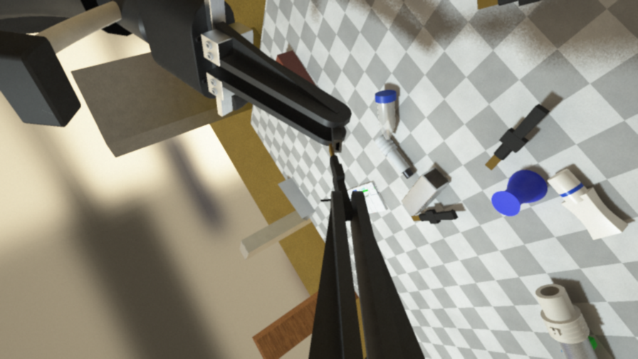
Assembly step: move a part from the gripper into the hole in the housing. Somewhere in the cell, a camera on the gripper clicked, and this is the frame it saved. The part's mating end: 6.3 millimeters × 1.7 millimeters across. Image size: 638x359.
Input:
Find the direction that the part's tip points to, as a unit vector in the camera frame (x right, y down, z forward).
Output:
[-0.13, -0.69, 0.72]
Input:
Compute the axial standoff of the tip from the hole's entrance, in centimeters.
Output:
0.0
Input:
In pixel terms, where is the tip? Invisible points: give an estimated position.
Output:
[330, 147]
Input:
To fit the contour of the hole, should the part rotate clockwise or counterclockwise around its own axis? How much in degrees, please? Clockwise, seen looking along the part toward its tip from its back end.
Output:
Unclear from this view: probably between 17 deg clockwise and 12 deg counterclockwise. A closer look or another angle would help.
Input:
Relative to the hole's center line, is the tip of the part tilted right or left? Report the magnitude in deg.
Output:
7 deg left
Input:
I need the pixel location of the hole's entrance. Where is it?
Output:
[337, 146]
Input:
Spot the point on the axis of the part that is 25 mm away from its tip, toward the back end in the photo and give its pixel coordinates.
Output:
[337, 173]
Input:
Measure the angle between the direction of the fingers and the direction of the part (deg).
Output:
9
